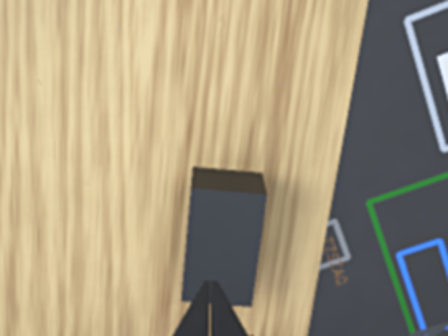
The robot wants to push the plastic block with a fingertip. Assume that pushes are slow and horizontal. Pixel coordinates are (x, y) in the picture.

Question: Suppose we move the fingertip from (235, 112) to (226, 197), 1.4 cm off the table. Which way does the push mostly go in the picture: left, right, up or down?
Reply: down

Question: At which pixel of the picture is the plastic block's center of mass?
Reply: (221, 236)

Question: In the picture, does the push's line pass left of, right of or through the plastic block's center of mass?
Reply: Through it

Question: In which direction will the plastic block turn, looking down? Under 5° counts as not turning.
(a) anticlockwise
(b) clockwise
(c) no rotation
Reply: c
